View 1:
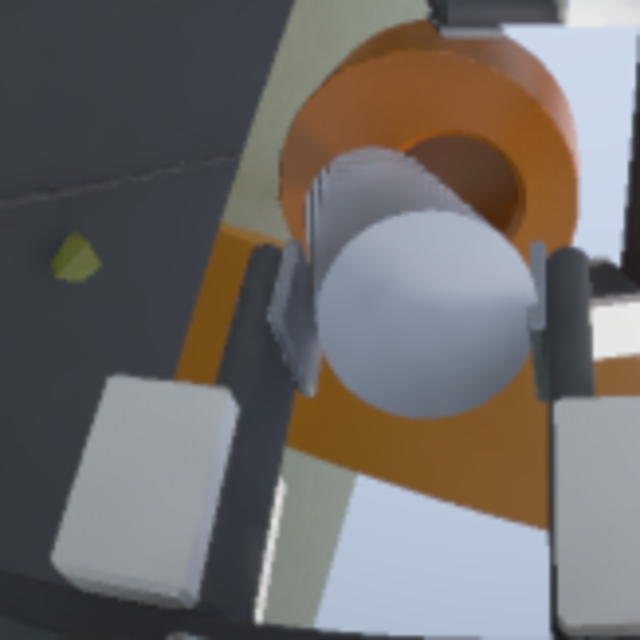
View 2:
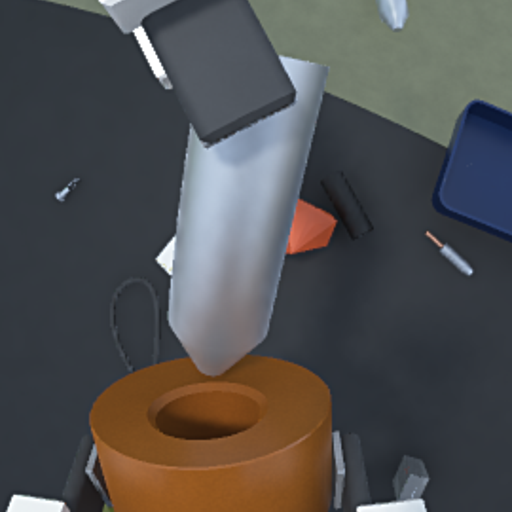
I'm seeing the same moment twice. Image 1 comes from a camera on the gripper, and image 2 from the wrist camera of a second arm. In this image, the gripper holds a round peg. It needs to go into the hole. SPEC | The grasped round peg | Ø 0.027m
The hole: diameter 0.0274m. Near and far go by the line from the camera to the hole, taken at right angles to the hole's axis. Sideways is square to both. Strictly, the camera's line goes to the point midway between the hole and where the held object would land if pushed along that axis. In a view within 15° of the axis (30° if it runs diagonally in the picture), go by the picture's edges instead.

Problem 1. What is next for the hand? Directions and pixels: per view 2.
Tilt the round peg's rear end 11° left and 19° away from the camera, pivoting on its tip. Move the round peg 0.25 cm left and 1.69 cm towards the camera. Then guide it straight in.

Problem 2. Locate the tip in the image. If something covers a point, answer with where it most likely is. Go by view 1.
[367, 202]

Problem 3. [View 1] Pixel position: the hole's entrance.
[451, 198]

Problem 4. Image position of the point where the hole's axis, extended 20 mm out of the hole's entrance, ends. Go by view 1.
[440, 238]

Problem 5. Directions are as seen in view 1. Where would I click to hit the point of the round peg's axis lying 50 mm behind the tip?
[395, 256]

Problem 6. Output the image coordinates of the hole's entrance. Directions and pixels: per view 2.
[207, 407]

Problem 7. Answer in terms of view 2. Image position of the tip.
[211, 366]

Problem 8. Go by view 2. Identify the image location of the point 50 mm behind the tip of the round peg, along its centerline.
[238, 200]

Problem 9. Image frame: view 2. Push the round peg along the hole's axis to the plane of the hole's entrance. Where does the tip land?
[213, 380]

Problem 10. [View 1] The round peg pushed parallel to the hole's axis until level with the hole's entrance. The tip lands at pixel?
[371, 194]

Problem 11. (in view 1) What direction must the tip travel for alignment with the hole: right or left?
right

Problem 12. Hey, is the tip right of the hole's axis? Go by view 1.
no
